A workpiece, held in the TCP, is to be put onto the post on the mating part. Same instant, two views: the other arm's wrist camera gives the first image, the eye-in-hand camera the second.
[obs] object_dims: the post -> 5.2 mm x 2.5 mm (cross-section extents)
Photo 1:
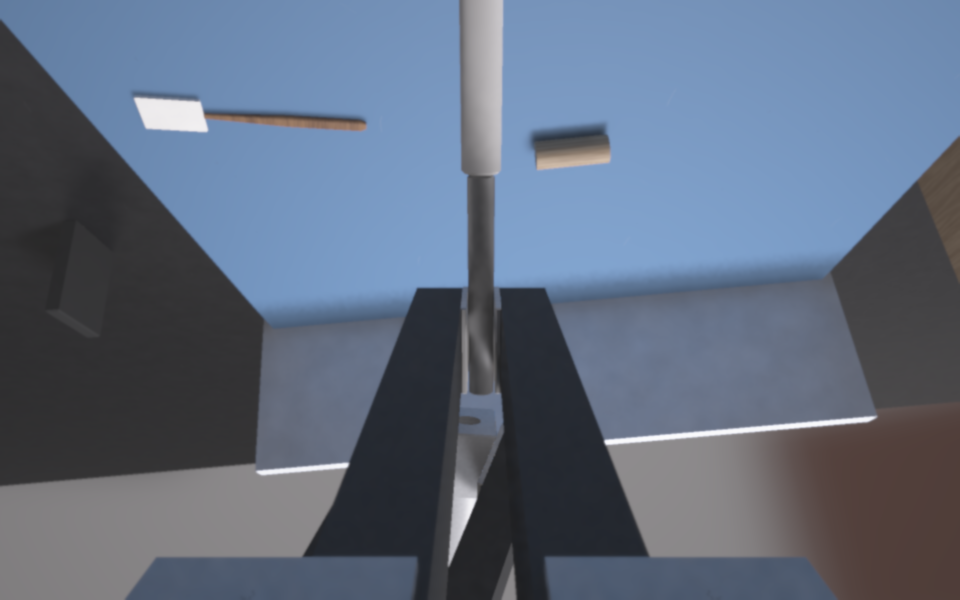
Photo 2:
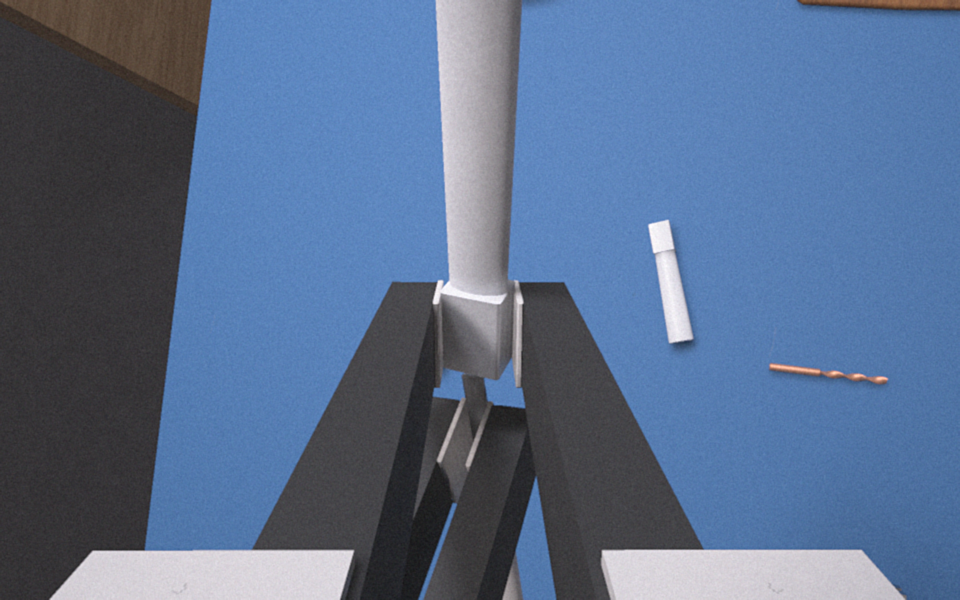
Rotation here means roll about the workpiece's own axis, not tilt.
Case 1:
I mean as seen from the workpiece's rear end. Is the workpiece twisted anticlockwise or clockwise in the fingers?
Clockwise
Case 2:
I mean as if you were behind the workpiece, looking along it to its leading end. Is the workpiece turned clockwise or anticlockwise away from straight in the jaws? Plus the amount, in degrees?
Clockwise, 21 degrees
